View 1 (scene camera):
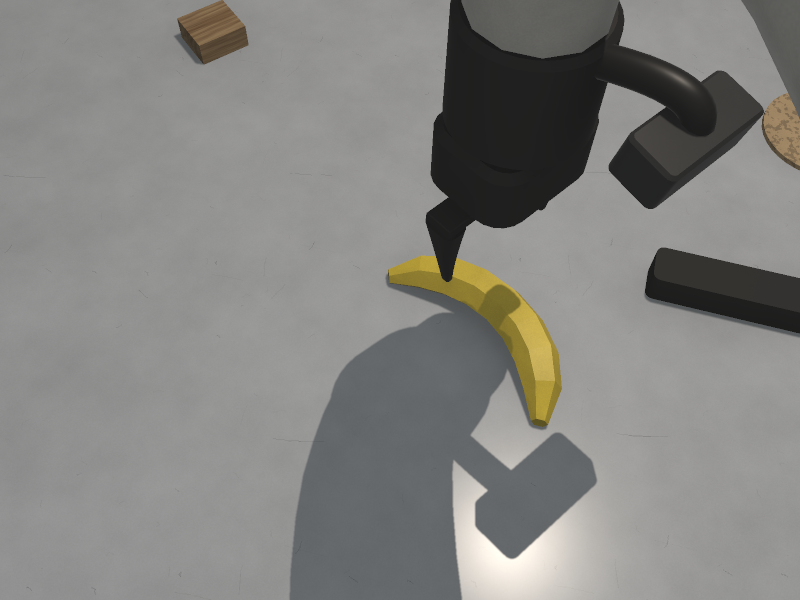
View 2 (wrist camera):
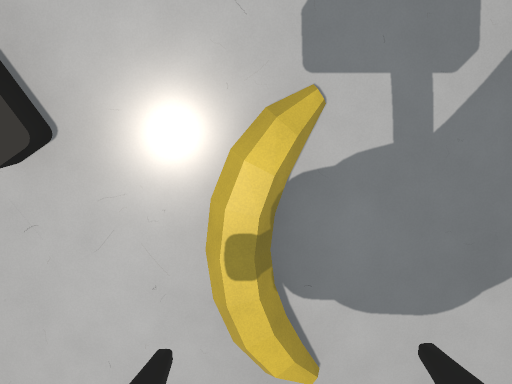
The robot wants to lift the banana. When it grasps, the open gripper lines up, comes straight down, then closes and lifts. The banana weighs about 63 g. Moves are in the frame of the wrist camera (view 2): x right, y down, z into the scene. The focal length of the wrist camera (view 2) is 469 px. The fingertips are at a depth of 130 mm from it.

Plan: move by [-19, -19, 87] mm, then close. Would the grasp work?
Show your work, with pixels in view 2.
Open fingertips: [166, 248] and [312, 245]
Their height above the table: 9 mm
Way in: clear.
The fingers overlap it by 17 mm from their tips.
Width at the pads: 29 mm
Once gripped, the pads press on it head-on.
Weight: about 63 g
Center of mass: [257, 249], 9 mm horizontally from the middle of where it's gripped
The pads can hold that.
Answer: Yes.

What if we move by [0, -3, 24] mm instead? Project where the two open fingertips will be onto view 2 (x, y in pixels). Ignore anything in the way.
[185, 320] and [392, 315]
